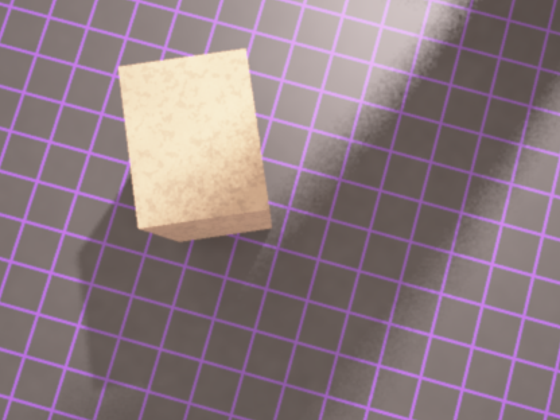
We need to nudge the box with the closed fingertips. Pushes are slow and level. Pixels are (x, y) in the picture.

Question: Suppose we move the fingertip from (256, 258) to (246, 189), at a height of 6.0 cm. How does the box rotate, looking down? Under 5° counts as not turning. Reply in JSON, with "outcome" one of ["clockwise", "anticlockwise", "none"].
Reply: {"outcome": "anticlockwise"}
